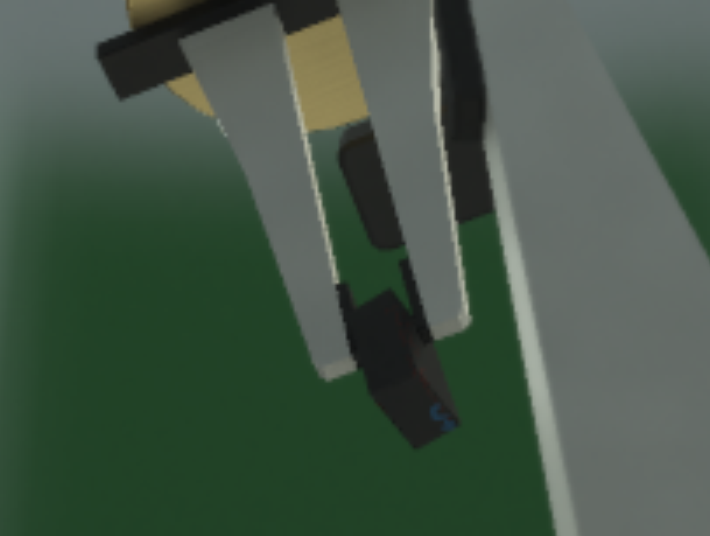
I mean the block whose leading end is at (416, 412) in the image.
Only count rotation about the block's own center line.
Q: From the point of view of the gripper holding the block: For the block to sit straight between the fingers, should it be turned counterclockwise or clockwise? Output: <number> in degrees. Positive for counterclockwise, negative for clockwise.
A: 10.6
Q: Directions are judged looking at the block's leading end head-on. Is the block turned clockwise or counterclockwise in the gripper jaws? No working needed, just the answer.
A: Counterclockwise
